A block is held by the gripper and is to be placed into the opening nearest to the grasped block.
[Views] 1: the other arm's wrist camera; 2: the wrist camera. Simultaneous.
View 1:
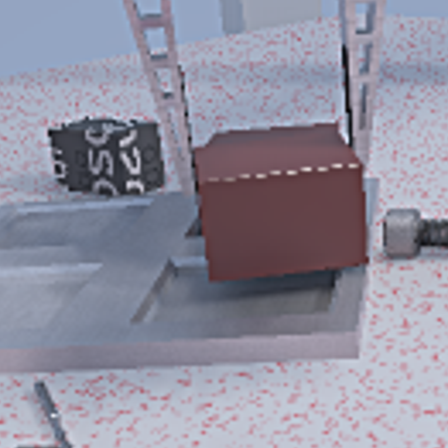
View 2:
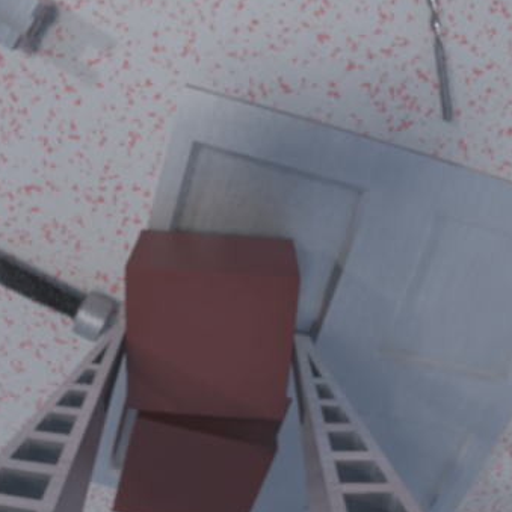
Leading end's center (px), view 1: (281, 250)
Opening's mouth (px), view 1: (244, 283)
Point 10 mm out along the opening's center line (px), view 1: (241, 250)
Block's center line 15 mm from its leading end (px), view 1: (276, 203)
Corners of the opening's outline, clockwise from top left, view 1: (175, 260), (340, 250), (327, 310), (137, 320)
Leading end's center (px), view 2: (213, 301)
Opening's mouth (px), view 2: (257, 250)
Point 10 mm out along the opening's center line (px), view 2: (258, 262)
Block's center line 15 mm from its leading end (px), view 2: (211, 324)
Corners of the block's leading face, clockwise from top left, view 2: (142, 228), (293, 238), (279, 367), (141, 357)
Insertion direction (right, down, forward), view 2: [0.02, -0.27, 0.96]
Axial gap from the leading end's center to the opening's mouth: 3.1 mm
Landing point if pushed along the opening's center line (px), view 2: (214, 297)
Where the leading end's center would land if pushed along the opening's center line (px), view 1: (282, 260)
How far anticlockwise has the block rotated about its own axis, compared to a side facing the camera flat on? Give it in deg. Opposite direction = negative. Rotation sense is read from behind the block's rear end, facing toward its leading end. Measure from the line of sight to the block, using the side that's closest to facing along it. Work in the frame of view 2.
+3
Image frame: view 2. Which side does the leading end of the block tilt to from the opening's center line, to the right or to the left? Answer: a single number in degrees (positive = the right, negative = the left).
+1
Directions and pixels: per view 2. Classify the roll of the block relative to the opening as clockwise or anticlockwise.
Anticlockwise
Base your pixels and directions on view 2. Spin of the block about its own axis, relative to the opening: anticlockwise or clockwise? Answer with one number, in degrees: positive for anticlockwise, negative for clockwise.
+12
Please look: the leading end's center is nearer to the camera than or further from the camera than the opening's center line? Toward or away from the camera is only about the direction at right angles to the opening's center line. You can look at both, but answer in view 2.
Further
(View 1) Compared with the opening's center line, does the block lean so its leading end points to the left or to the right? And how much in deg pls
1° left
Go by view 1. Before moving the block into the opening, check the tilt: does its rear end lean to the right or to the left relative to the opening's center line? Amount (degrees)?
1° right
